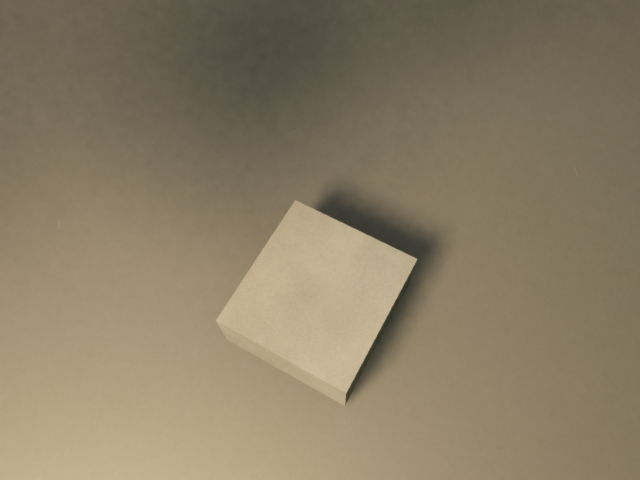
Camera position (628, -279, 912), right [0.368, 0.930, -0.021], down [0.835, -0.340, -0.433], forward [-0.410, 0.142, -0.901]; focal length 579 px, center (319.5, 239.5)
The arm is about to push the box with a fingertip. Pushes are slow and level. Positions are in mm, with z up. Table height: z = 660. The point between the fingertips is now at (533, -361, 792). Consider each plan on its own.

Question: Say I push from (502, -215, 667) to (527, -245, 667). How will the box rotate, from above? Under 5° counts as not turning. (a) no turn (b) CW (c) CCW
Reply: c

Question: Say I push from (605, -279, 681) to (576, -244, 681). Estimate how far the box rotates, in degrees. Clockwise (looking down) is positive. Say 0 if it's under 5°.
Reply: -21

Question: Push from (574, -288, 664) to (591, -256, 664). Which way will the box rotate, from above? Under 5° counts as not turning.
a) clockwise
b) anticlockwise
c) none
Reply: b

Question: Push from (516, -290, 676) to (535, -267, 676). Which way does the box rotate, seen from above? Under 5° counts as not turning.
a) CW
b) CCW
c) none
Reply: c

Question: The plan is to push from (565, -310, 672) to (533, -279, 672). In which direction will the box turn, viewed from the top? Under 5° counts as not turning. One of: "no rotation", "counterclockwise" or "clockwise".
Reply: clockwise

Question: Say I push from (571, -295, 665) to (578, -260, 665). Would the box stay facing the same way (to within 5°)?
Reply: No.

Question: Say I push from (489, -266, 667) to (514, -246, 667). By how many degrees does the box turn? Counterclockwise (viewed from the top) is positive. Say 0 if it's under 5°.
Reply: -11

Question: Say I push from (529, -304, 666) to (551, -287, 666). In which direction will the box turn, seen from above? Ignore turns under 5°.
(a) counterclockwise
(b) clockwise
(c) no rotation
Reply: a

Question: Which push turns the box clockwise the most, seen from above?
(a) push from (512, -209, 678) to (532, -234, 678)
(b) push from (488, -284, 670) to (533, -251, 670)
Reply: (b)
